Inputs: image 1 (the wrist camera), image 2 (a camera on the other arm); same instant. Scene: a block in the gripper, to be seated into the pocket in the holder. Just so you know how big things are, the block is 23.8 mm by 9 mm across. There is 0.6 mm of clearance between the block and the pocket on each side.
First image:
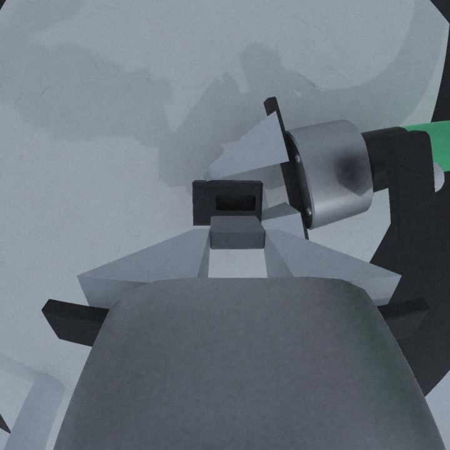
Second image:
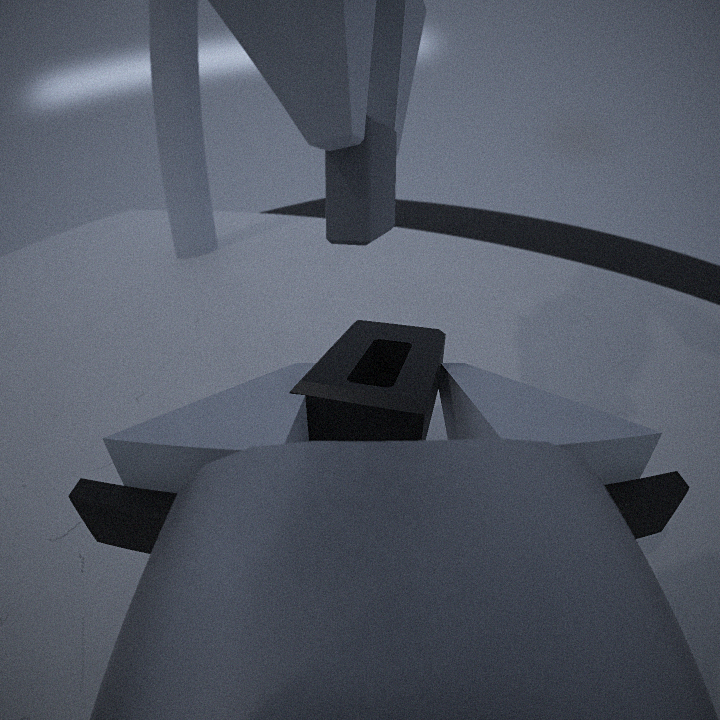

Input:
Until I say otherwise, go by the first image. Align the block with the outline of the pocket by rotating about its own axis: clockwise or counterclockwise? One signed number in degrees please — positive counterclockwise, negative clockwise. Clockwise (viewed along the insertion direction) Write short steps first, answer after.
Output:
Across its leading end, its midline runs from [212, 224] to [254, 223]
Matched to the pocket, that would run from [212, 224] to [254, 223]
So it's rolled about 0°
So: 0

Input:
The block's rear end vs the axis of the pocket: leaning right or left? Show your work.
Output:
Leading end at [233, 223]
20 mm back along its center line: [237, 236]
If it were straight, that would be at [235, 236]
The difference has a component of 2.0 px right
At about 2.27 px/mm, that's 2.0 / 2.27 = 0.9 mm
Its rear end leans asin(0.9 / 20) = 3° that way, so its leading end points left
So: right

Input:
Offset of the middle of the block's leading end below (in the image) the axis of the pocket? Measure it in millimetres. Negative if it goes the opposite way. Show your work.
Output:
Leading end at [233, 223], pocket at [235, 202]
Gap along the axis ≈ 28.0 mm
Pushed straight in, it lands at [232, 211]
Its miss has a component of 8.6 px toward the bottom of the picture
Scale that way ≈ 1.56 px/mm
Offset = 8.6 / 1.56 = 5.5 mm
So: 5.5

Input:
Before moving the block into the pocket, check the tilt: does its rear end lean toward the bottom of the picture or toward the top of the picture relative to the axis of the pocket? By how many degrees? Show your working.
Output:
Leading end at [233, 223]
20 mm back along its center line: [237, 236]
If it were straight, that would be at [235, 236]
The difference has a component of 0.2 px toward the top of the picture
At about 2.14 px/mm, that's 0.2 / 2.14 = 0.1 mm
Its rear end leans asin(0.1 / 20) = 0° that way
So: 0°

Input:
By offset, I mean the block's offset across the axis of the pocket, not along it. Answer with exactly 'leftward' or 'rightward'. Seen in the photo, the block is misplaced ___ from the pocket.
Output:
leftward

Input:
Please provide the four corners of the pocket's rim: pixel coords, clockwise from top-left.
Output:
[215, 194], [255, 195], [255, 210], [215, 210]

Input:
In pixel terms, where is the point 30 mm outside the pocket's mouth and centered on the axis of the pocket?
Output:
[238, 214]

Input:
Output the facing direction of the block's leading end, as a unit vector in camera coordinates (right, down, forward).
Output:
[-0.04, -0.27, 0.96]

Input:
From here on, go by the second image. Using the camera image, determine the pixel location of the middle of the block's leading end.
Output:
[363, 236]

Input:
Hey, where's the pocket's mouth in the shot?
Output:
[382, 360]

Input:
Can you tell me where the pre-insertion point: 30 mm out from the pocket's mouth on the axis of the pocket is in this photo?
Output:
[387, 229]

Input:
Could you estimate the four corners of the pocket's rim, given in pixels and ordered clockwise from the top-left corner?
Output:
[375, 338], [413, 343], [392, 388], [344, 381]

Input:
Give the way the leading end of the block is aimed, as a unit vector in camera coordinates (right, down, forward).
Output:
[-0.01, 0.89, 0.45]

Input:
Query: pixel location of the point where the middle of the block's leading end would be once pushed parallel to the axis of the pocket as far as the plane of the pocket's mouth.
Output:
[362, 353]

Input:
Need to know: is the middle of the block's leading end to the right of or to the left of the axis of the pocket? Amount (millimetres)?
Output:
left, 4.9 mm

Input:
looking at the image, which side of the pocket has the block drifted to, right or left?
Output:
left

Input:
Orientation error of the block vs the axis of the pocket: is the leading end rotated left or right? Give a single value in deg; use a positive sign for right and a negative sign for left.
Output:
0
